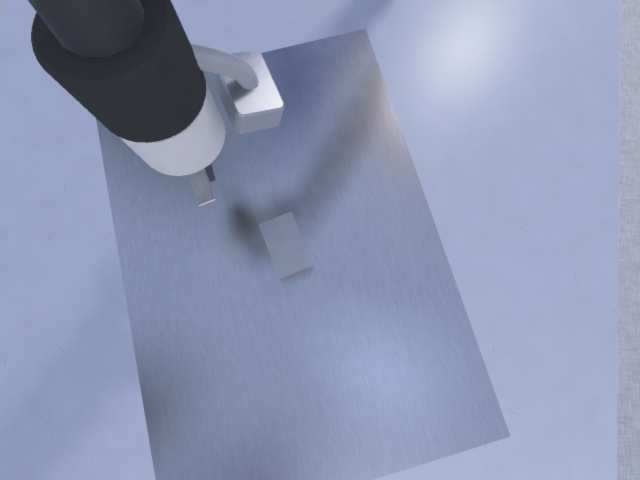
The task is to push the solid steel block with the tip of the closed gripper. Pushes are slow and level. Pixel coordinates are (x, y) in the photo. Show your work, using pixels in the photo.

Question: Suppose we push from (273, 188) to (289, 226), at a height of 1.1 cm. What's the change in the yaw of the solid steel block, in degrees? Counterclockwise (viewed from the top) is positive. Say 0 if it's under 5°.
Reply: Center of mass: (286, 246)
Looking along the push, its line passes 1.1 cm left of the center of mass.
Pushing on the left turns it clockwise.
Answer: -6
